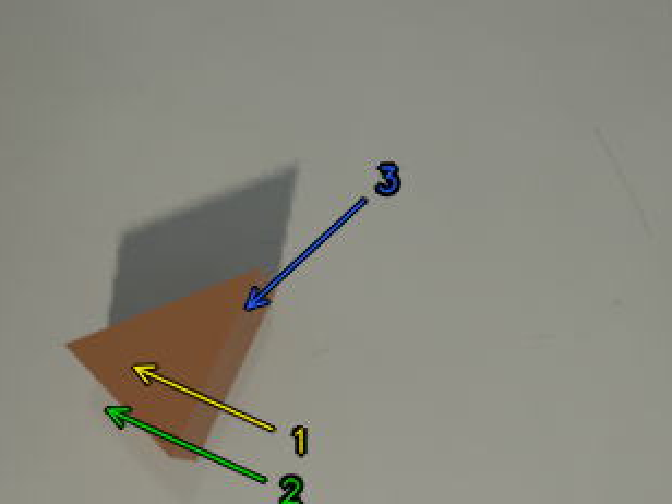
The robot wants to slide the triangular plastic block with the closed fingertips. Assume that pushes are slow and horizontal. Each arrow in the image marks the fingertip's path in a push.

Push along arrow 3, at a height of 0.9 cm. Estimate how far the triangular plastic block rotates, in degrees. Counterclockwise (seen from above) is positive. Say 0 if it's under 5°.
0
